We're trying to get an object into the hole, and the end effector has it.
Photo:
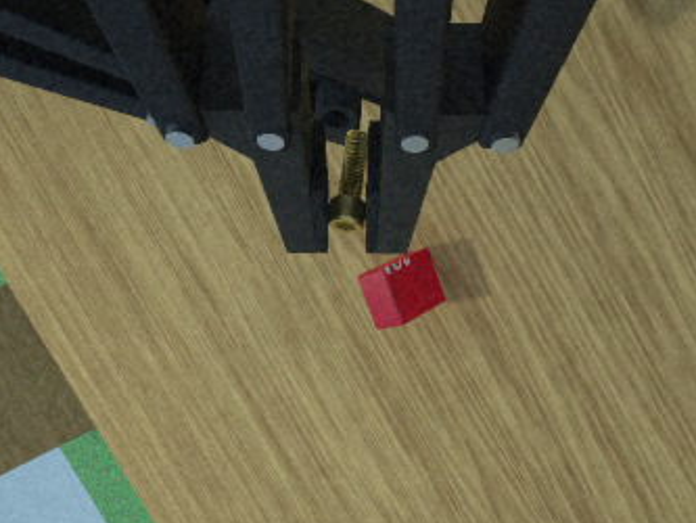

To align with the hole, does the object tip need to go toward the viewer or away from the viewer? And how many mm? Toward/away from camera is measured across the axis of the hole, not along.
2.6 mm away

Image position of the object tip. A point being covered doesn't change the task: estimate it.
(358, 135)

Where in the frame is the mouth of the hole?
(336, 119)

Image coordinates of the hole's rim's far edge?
(335, 128)

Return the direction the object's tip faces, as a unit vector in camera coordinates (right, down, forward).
[0.13, -0.98, 0.14]

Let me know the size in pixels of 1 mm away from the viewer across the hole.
2.4

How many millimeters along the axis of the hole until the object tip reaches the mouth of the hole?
5.7 mm

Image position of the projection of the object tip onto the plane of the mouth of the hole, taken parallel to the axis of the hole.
(359, 115)

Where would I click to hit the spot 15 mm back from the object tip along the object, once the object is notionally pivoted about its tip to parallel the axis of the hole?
(354, 190)
